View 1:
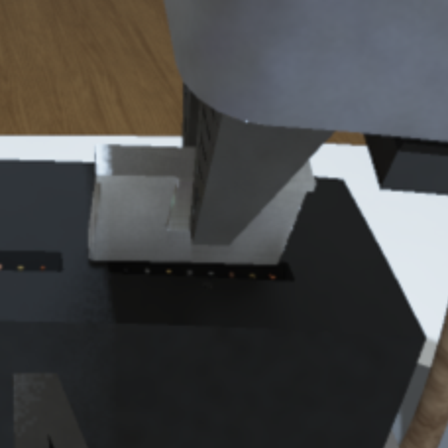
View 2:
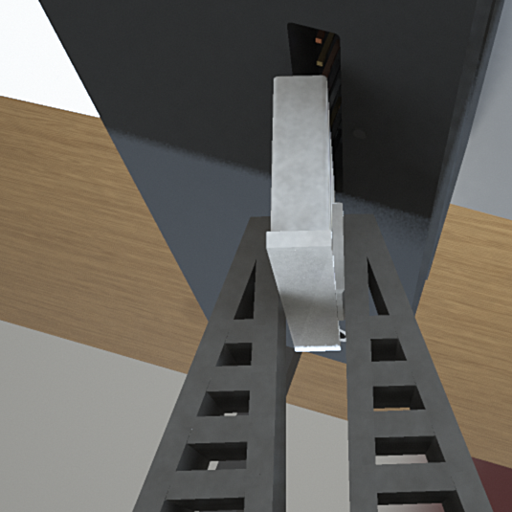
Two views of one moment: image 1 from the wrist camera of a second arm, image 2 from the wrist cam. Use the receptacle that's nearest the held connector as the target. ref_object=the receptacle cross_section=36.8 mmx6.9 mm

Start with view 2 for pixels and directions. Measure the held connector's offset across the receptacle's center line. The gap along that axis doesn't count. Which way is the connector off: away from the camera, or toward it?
away
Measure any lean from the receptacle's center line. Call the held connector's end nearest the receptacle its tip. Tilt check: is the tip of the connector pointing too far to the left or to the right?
left
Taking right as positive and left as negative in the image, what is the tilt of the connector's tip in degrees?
-18°
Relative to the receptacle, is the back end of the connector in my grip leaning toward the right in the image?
Yes
